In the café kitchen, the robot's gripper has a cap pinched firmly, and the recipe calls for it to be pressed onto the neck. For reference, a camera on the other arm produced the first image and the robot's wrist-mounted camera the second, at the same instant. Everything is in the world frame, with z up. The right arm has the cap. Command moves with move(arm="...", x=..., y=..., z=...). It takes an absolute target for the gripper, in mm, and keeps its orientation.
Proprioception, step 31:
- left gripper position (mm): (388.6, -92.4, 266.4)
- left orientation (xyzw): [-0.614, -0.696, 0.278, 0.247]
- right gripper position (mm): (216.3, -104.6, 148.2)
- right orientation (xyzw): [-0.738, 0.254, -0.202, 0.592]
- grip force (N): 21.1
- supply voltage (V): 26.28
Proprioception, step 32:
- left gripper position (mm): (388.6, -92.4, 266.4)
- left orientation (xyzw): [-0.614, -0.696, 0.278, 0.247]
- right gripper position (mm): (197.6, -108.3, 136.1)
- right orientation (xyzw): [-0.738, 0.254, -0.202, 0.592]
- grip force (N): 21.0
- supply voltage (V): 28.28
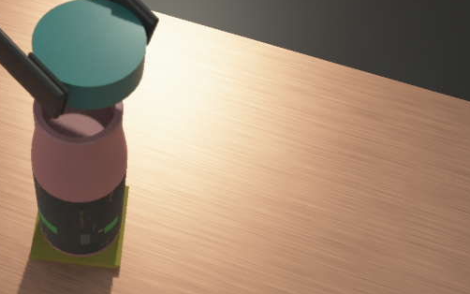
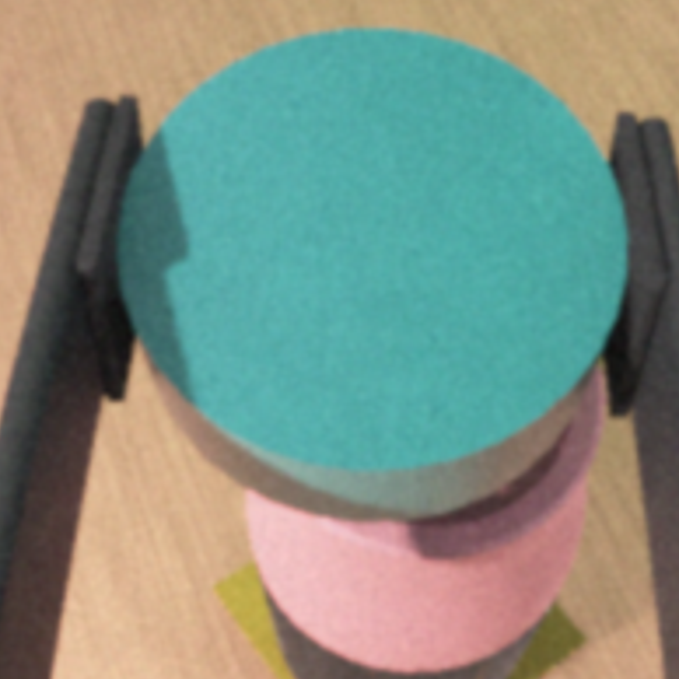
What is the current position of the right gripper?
(197.6, -108.3, 136.1)

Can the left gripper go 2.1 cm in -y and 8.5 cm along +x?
move(arm="left", x=473.6, y=-113.4, z=266.4)

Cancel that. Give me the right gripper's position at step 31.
(216.3, -104.6, 148.2)
